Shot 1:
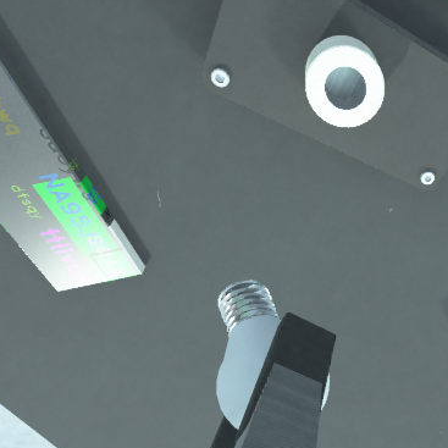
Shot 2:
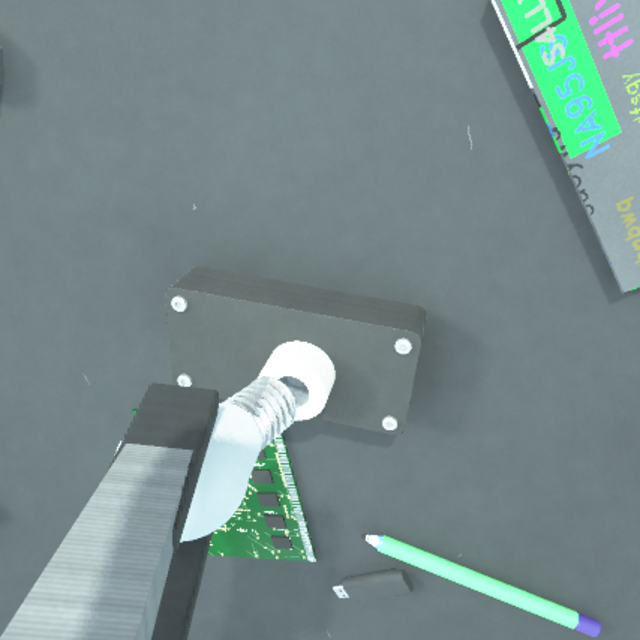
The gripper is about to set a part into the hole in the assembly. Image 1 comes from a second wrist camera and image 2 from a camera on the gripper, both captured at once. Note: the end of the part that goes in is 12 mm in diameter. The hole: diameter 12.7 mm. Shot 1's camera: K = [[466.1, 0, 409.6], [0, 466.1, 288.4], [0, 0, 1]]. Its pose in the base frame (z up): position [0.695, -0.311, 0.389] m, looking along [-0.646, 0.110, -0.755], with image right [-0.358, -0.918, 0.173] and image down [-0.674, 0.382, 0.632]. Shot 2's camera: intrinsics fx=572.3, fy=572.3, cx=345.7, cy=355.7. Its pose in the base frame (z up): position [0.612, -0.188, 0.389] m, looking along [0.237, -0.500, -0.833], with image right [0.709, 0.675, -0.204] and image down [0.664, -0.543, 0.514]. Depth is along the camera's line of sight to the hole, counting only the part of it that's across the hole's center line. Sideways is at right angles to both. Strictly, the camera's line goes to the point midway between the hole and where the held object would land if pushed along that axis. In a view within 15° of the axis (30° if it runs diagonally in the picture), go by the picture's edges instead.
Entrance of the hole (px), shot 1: [345, 88]
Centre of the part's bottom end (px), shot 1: [243, 296]
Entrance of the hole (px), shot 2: [291, 392]
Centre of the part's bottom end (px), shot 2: [276, 400]
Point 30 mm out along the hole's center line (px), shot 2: [261, 451]
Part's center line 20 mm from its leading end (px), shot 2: [206, 453]
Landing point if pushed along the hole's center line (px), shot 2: [336, 285]
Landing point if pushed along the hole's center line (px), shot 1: [259, 185]
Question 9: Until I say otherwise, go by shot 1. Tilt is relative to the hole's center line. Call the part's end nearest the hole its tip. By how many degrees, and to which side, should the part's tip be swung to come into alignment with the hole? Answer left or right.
19 degrees, right
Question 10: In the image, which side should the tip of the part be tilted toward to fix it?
Right
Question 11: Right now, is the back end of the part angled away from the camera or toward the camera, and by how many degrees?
Away from the camera, 8 degrees
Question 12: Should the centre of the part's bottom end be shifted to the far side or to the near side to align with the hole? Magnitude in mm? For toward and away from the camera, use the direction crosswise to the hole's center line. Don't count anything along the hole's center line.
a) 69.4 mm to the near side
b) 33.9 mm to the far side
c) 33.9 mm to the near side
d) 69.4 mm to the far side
c
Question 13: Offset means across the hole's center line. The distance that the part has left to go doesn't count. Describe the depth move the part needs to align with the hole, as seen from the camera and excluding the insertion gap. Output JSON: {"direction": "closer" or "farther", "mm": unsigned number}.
{"direction": "closer", "mm": 33.9}
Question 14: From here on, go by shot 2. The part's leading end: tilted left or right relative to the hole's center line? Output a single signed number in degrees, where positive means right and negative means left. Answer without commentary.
19
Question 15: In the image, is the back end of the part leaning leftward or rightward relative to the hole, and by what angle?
Leftward, 19°
